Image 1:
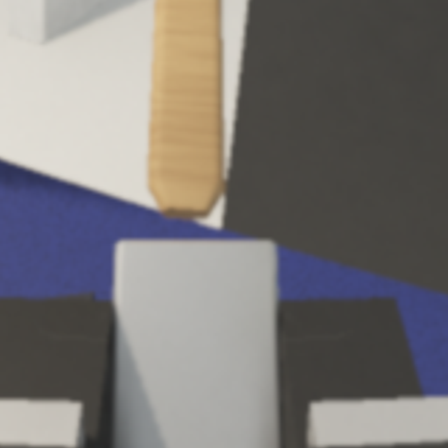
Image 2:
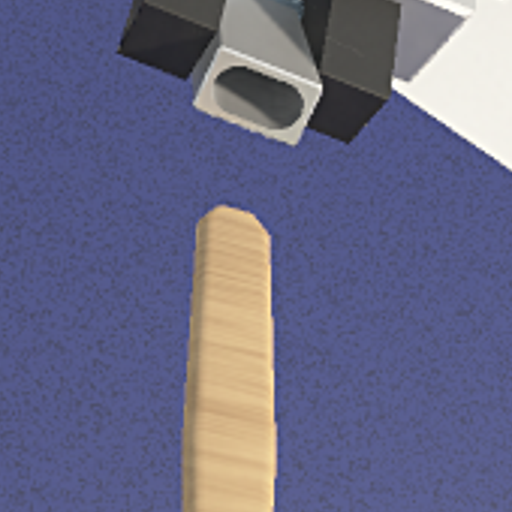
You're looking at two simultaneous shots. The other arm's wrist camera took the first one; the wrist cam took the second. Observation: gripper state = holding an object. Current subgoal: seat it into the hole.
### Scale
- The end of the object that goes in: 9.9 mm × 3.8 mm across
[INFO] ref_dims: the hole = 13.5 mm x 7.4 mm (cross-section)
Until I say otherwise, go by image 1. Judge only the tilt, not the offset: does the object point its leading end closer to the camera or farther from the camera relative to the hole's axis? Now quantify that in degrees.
Closer, 7.8°

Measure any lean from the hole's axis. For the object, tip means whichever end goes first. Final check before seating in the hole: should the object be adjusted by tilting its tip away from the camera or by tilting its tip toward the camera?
It should be adjusted by tilting its tip 7.8° away from the camera.

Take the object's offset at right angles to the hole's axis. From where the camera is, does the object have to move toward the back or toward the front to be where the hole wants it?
front
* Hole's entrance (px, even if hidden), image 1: x=195, y=259
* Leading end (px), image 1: x=185, y=214
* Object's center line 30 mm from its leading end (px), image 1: x=188, y=35
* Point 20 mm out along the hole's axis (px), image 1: x=195, y=99
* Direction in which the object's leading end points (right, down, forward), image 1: [-0.01, 0.71, -0.70]
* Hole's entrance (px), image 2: x=258, y=98
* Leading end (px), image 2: x=233, y=216
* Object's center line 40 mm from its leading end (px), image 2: x=229, y=436
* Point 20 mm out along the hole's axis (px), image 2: x=269, y=157
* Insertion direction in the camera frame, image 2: [-0.05, -0.32, 0.95]
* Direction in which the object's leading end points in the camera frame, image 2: [0.01, -0.43, 0.90]
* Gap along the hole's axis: 11.8 mm
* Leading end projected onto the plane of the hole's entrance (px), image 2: x=229, y=177
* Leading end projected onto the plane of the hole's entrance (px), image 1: x=185, y=304
